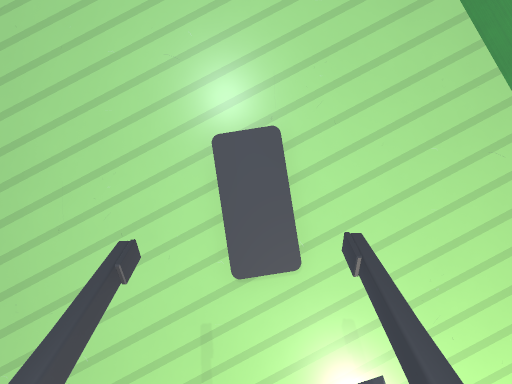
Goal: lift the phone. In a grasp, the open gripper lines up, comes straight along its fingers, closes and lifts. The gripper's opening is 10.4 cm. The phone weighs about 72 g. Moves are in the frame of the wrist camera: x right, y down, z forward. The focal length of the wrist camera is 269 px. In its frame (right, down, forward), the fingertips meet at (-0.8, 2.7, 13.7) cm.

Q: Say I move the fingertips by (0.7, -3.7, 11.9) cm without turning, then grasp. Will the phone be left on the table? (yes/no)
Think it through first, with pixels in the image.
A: Open fingertips: (200, 183) and (310, 179)
Their height above the table: 2.2 cm
Way in: clear.
Between the pads: nothing. They close 1.1 cm short of it.
Answer: yes
